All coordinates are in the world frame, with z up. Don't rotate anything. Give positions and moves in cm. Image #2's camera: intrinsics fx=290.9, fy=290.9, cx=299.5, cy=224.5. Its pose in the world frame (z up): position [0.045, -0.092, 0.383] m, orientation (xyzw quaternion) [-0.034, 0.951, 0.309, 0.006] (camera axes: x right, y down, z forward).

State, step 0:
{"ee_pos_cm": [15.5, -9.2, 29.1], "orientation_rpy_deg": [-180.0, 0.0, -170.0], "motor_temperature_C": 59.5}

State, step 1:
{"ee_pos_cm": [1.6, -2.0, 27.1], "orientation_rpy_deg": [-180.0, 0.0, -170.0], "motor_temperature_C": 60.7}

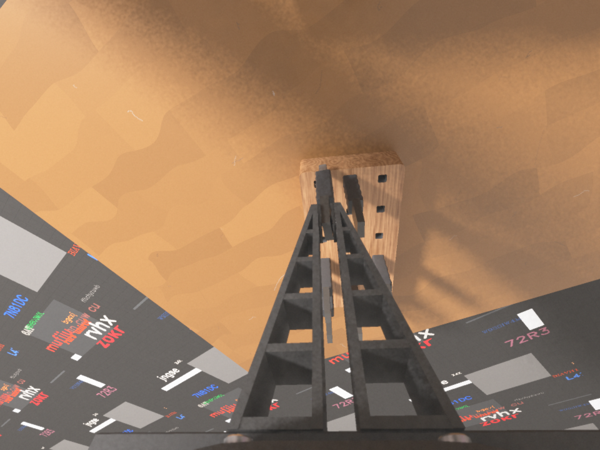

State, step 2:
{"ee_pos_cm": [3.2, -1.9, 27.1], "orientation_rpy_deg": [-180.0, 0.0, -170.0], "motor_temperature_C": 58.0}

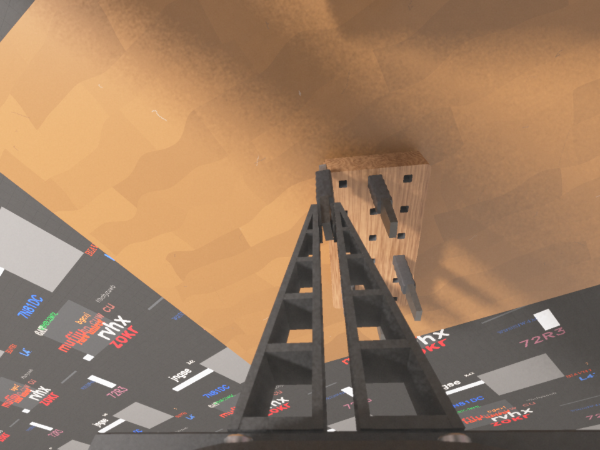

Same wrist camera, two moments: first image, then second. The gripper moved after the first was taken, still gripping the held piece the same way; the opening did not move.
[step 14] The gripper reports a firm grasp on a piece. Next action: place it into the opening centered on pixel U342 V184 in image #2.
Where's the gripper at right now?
[3.2, -1.9, 27.1]
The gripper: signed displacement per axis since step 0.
[-12.3, 7.3, -2.0]
